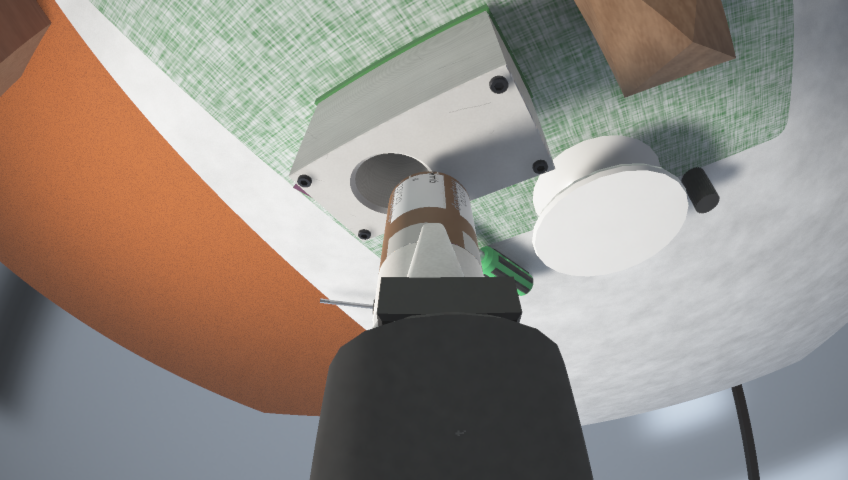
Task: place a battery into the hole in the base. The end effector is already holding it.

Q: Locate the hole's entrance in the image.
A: (393, 186)

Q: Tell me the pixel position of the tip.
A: (429, 207)

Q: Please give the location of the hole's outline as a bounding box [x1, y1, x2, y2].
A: [354, 156, 432, 212]

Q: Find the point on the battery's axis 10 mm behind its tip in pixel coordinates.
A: (429, 221)

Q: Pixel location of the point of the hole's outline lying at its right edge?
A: (432, 188)

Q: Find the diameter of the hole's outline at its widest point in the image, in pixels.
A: 78 px

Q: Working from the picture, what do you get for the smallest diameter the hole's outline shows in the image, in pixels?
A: 55 px

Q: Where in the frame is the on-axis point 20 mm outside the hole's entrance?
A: (389, 222)

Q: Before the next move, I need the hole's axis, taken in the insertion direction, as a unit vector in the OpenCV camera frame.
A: [0.02, -0.78, 0.63]

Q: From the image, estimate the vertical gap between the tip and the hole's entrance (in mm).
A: 12 mm

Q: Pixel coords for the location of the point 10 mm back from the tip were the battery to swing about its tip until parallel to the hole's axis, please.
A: (429, 226)

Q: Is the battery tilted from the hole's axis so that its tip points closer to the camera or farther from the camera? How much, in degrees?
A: farther, 15°

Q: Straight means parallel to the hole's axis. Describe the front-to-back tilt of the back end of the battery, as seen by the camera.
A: Leaning toward the camera

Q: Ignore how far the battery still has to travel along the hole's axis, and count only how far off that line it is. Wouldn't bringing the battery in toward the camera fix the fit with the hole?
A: No

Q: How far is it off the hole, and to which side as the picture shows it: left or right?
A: 16 mm to the right

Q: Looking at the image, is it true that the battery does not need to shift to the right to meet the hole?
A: Yes

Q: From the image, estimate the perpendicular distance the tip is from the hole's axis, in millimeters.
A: 16 mm
